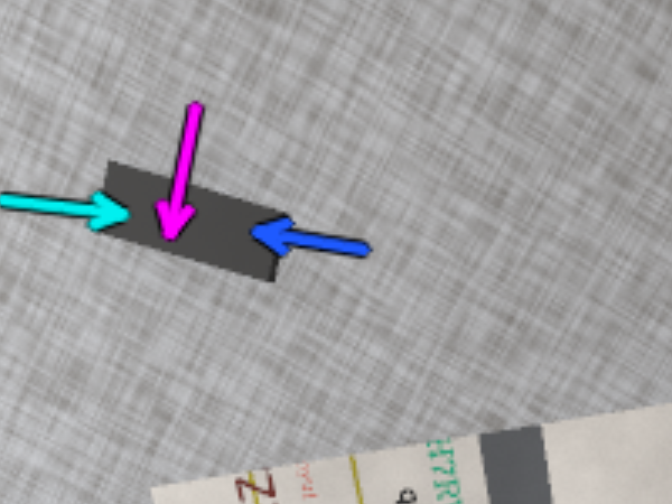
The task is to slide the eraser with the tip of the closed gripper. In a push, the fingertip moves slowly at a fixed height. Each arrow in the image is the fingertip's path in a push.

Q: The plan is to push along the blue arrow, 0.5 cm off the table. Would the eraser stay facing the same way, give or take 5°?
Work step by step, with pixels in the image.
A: The push goes from (364, 249) to (258, 232).
In the image, it goes mostly left.
The center of mass is at (194, 222).
The push's line passes through the center of mass.
Pushing left, through the center of mass, slides it with almost no turn.
Answer: Yes
